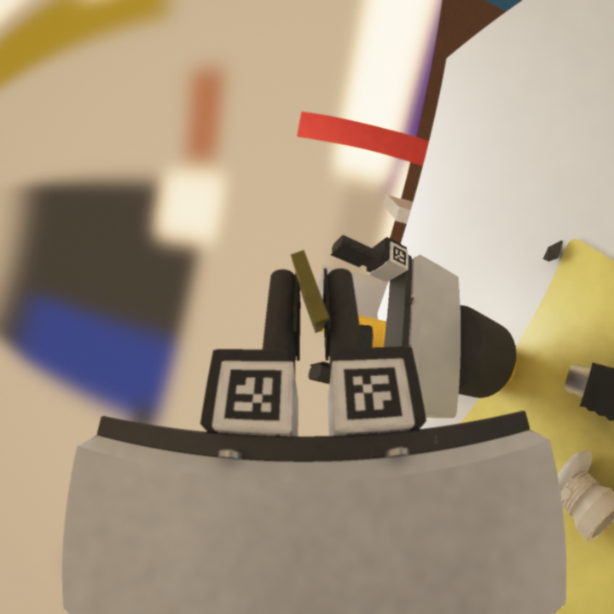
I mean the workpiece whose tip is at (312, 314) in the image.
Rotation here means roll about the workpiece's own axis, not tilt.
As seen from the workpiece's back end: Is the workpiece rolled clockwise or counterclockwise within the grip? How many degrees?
Counterclockwise, 19°
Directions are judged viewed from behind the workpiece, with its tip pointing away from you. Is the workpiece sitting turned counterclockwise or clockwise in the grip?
Counterclockwise
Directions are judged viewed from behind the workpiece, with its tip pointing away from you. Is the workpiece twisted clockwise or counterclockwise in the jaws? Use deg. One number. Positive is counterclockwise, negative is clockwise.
19
